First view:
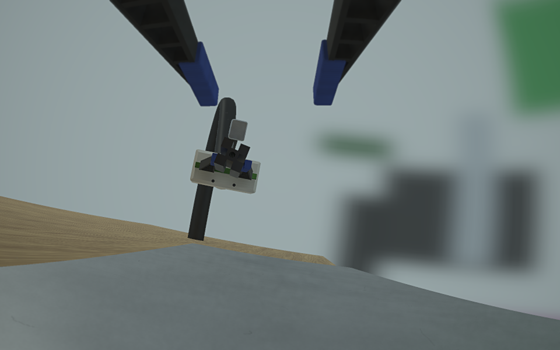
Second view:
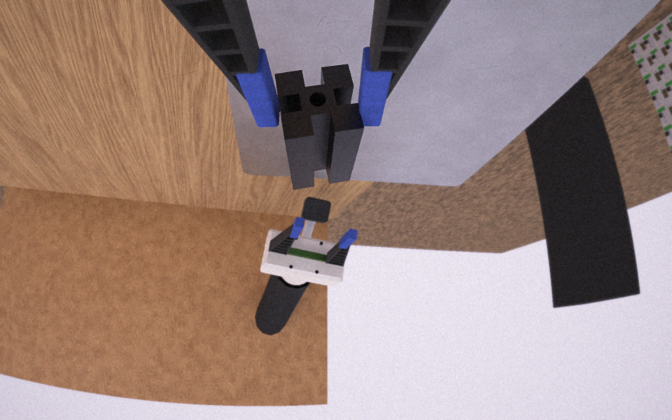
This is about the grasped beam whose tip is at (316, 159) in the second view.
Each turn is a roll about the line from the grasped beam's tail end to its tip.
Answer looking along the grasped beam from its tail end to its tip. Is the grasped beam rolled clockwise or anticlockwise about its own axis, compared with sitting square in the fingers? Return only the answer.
anticlockwise
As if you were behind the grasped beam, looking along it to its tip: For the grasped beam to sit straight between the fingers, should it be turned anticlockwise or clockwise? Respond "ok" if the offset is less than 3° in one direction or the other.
clockwise
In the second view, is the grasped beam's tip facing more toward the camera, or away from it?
away
